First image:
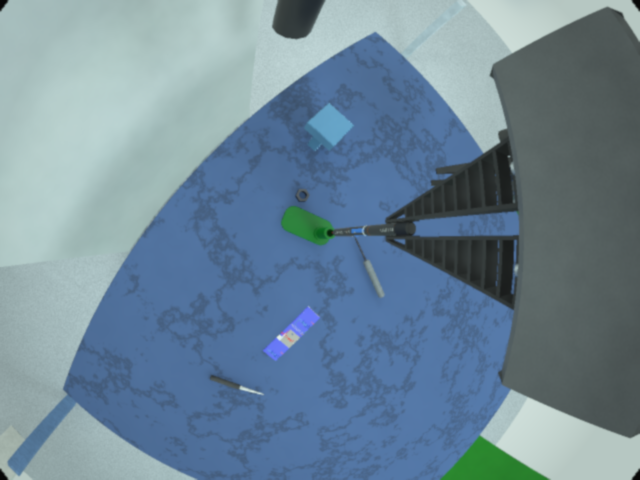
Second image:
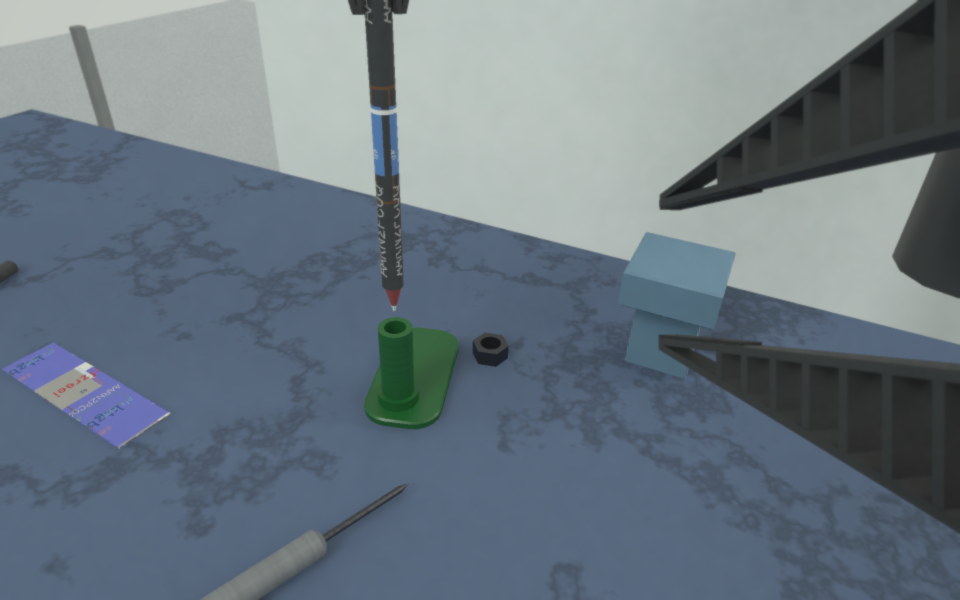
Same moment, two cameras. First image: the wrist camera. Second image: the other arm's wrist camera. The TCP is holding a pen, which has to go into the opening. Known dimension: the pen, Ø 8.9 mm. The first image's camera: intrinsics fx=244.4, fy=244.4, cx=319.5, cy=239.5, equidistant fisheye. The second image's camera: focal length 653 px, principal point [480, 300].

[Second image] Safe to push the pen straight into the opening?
Yes. It's lined up and straight, so guide it straight in.
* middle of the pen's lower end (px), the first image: [332, 232]
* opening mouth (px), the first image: [330, 232]
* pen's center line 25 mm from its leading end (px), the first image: [340, 232]
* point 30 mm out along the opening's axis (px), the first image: [339, 232]
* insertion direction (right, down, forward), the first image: [-0.29, -0.01, 0.96]
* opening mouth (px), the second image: [395, 327]
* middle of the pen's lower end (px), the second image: [394, 310]
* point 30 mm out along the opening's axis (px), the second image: [392, 266]
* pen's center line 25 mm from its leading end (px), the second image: [391, 258]
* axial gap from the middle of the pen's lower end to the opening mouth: 8.6 mm
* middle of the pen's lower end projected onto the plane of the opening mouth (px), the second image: [395, 327]
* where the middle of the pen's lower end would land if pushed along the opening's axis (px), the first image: [330, 232]
